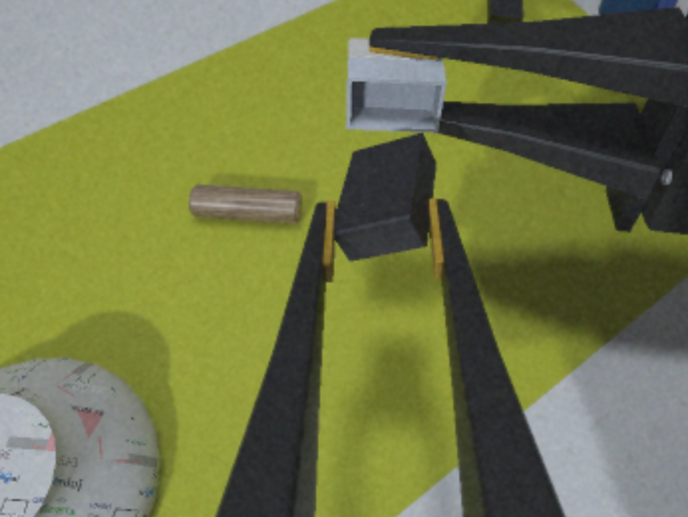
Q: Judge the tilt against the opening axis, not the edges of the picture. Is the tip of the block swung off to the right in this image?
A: Yes.

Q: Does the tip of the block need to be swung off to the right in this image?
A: No.

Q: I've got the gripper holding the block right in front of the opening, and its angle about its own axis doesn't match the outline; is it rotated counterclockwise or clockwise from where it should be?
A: It's rotated 27.5° counterclockwise from where it should be.

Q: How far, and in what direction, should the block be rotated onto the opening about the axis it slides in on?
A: 27.5 degrees clockwise

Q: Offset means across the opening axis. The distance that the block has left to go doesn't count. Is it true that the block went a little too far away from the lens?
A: Yes

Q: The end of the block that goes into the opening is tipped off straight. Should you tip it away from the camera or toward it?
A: toward

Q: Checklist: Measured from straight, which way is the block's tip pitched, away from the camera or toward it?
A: The tip is pitched 2.2° away from the camera.

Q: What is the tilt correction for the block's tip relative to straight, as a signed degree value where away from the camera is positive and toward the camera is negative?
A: -2.2°

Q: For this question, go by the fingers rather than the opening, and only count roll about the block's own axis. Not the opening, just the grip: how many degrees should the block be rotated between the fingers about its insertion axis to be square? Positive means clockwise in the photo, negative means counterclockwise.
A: 22.8°
